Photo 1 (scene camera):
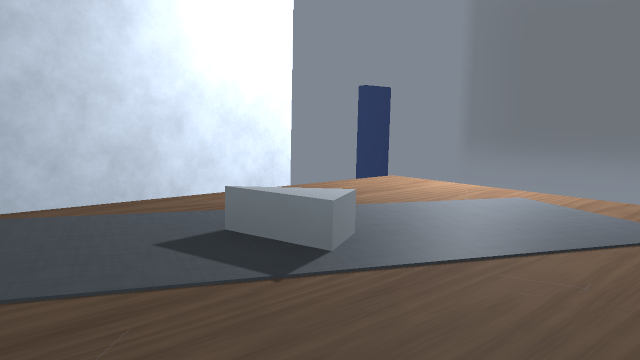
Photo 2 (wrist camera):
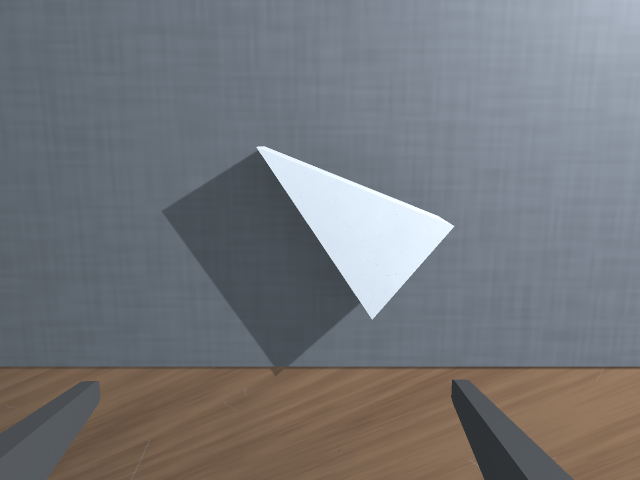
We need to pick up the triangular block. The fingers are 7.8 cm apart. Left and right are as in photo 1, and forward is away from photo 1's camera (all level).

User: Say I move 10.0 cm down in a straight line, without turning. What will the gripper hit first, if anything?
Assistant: Nothing
